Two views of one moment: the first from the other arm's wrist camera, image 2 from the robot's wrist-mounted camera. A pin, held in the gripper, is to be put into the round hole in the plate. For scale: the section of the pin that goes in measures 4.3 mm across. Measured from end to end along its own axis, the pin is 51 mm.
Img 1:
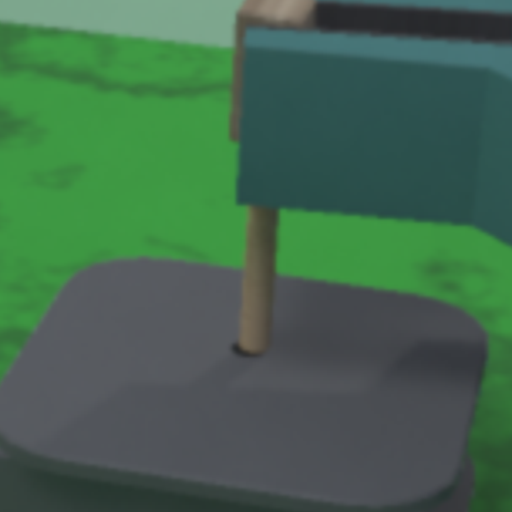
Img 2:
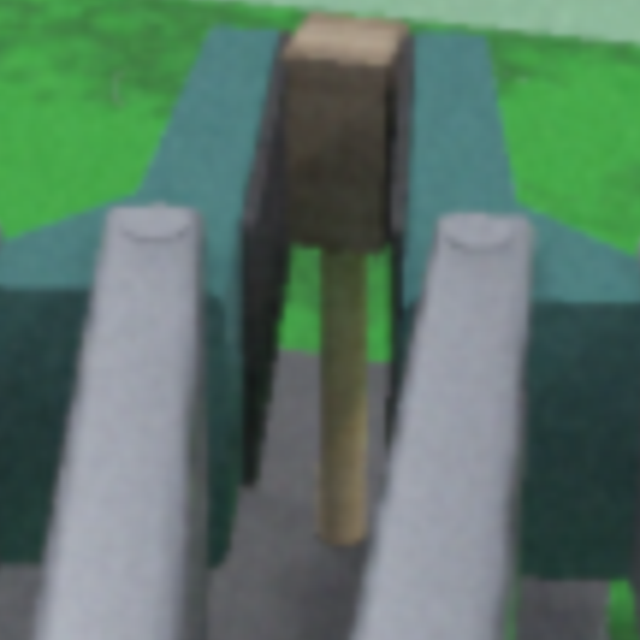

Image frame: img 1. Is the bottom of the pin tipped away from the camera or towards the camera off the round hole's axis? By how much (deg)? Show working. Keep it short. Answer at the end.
If it were straight, the pin would be seen about 63° from end-on
It's seen about 61° from end-on
Its back end leans 63 - 61 = 2° towards the camera, so its bottom points away from the camera
Answer: away, 2°
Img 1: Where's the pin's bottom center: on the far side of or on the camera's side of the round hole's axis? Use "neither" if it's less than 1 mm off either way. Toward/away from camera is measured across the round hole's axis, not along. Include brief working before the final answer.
Img 1: bottom at (255, 348), round hole at (247, 349)
Img 2: bottom at (341, 536), round hole at (340, 531)
Let g be the gap along the axis, d the offset away from img 1's camera, and s the offset to the right in img 1
s ≈ 1.0 mm
In img 1 it looks 0.2 mm out along the axis: 0.89 g + 0.46 d = 0.2
In img 2 it looks 0.1 mm across the axis (right is positive): 1.0 d - 0.02 s = 0.1
Solving: g = 0.2 mm, d = 0.1 mm
Answer: neither
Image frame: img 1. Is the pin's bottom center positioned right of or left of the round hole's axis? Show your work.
Bottom at (255, 348), round hole at (247, 349)
Gap along the axis ≈ 0.2 mm
Pushed straight in, it lands at (254, 349)
Its miss has a component of 7.1 px right
Scale that way ≈ 7.31 px/mm
Offset = 7.1 / 7.31 = 1.0 mm
Answer: right
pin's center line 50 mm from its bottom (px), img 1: (276, 7)
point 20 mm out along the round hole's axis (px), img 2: (349, 345)
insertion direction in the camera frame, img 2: [-0.05, 0.93, 0.36]
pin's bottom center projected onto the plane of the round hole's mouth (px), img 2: (341, 537)
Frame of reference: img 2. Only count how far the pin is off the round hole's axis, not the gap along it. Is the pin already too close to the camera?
Yes
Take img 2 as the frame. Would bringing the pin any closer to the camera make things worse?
Yes
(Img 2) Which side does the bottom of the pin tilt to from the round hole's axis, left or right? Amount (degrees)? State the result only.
right, 2°
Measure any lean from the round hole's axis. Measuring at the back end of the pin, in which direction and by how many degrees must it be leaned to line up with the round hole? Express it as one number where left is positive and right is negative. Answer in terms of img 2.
-2°
